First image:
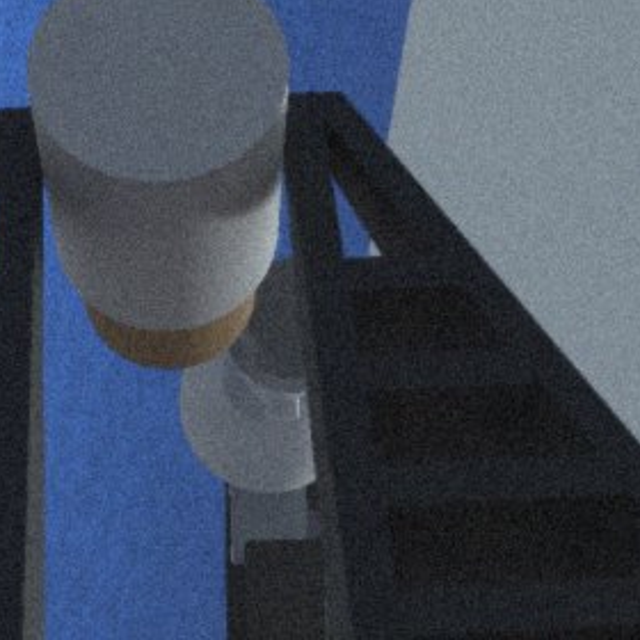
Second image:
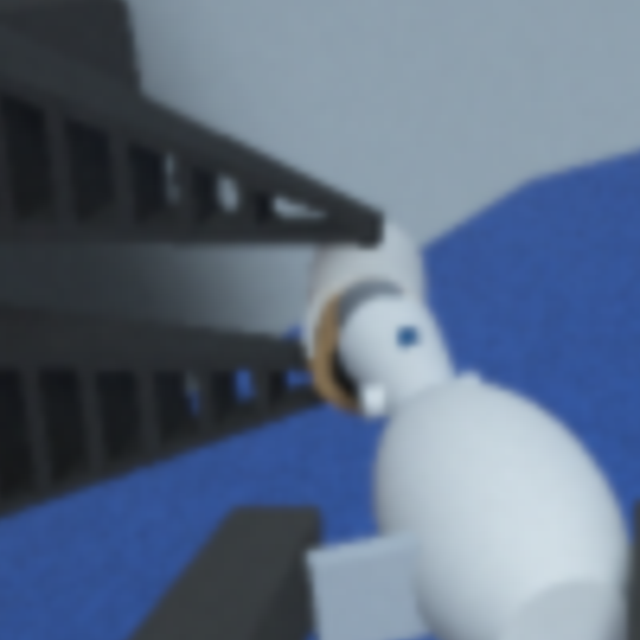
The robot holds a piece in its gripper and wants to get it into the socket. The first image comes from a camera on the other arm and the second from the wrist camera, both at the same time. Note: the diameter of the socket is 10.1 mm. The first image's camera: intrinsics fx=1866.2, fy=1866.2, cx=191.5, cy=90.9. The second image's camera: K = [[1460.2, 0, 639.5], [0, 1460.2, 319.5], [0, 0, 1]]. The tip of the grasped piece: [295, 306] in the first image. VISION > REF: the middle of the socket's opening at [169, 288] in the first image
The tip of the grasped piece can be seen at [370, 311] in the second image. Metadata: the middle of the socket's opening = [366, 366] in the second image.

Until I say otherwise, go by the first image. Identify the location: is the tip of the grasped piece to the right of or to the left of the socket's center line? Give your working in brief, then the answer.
Tip at [295, 306], socket at [169, 288]
Gap along the axis ≈ 7.9 mm
Pushed straight in, it lands at [298, 270]
Its miss has a component of 129.0 px to the right
Scale that way ≈ 11.93 px/mm
Offset = 129.0 / 11.93 = 10.8 mm
Answer: Right
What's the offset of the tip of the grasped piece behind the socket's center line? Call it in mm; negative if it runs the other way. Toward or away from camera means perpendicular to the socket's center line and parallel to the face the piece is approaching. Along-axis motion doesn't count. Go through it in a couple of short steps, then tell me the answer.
The first image: tip at [295, 306], socket at [169, 288]
The second image: tip at [370, 311], socket at [366, 366]
Let g be the gap along the axis, d the offset away from the first image's camera, and s the offset to the right in the first image
s ≈ 10.8 mm
In the first image it looks 2.2 mm out along the axis: 0.39 g - 0.92 d + 0.08 s = 2.2
In the second image it looks 0.4 mm across the axis (right is positive): 0.99 d - 0.14 s = 0.4
Solving: g = 8.0 mm, d = 1.9 mm
Answer: 1.9
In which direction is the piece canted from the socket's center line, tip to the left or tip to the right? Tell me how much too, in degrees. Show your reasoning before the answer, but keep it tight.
Tip at [295, 306]
50 mm back along its center line: [271, 391]
If it were straight, that would be at [278, 481]
The difference has a component of 8.1 px to the left
At about 8.92 px/mm, that's 8.1 / 8.92 = 0.9 mm
Its rear end leans asin(0.9 / 50) = 1° that way, so its tip points to the right
Answer: Right, 1°
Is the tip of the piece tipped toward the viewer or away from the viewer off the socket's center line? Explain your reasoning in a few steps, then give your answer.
Tip at [295, 306]
50 mm back along its center line: [271, 391]
If it were straight, that would be at [278, 481]
The difference has a component of 86.6 px away from the viewer
At about 8.58 px/mm, that's 86.6 / 8.58 = 10.1 mm
Its rear end leans asin(10.1 / 50) = 12° that way, so its tip points toward the viewer
Answer: Toward
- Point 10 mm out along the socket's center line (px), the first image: [171, 333]
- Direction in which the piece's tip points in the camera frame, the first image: [0.00, -0.30, -0.95]
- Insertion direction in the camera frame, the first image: [-0.01, -0.49, -0.87]
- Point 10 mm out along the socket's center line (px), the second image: [366, 397]
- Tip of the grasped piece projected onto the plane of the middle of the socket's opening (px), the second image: [370, 289]
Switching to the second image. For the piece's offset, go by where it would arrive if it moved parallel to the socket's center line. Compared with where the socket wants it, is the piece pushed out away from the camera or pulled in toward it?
Pulled in
